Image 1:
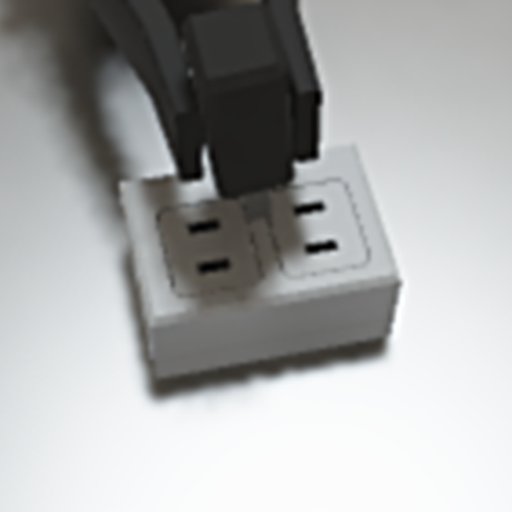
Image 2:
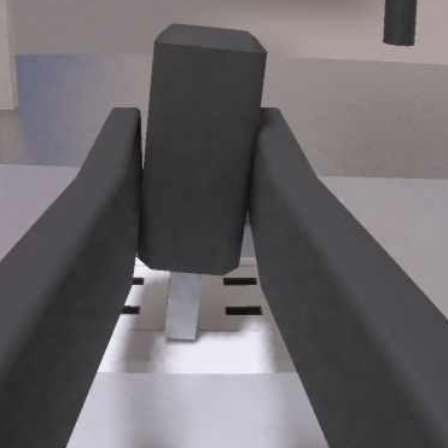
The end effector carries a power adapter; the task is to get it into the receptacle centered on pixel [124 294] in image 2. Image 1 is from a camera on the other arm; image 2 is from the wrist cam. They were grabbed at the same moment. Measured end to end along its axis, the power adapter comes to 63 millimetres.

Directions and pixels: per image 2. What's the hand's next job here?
Tilt the power adapter's top 6 degrees left and 4 degrees towards the camera, pivoting on its bottom. Shift the power adapter 12 mm left and 13 mm away from the camera. Then guide it straight in.
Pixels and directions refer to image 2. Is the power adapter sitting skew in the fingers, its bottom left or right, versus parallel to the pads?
left
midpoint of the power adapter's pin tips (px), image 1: [253, 197]
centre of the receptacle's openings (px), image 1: [315, 227]
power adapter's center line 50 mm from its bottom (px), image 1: [237, 76]
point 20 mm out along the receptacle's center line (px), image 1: [319, 178]
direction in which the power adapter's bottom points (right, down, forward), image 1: [0.09, 0.45, 0.89]
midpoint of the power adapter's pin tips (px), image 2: [179, 322]
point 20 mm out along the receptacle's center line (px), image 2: [120, 219]
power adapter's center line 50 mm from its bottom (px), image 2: [204, 95]
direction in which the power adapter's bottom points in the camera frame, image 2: [-0.10, 0.96, 0.26]
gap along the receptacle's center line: 1 mm
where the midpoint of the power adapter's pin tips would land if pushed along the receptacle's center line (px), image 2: [179, 325]
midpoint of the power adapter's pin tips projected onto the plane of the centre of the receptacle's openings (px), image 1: [253, 199]
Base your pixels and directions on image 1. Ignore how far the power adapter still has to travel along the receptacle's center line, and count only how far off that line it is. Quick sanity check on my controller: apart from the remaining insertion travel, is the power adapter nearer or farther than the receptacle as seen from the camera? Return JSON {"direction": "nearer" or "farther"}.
{"direction": "farther"}
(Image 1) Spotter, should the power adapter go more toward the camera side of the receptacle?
Yes
